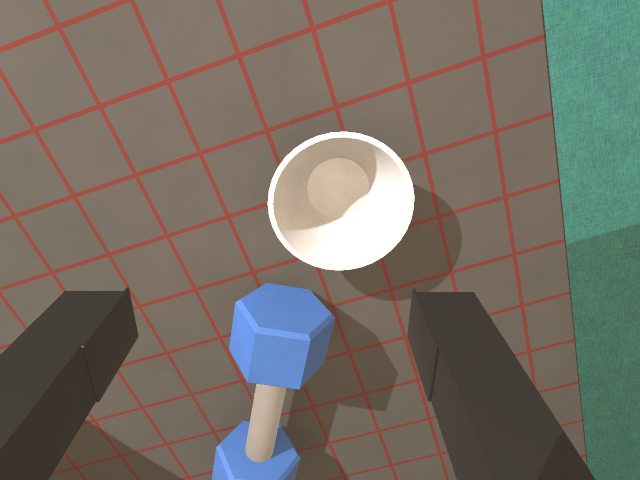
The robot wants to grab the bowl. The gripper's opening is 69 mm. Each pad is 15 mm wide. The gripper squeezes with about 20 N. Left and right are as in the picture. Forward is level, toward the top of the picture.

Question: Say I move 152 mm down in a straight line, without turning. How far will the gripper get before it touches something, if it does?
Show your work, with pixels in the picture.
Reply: Path of the gripper's tip: (272, 312) to (295, 162)
Height above the table: 204 mm to 53 mm
Nothing is in the way.
Answer: All the way
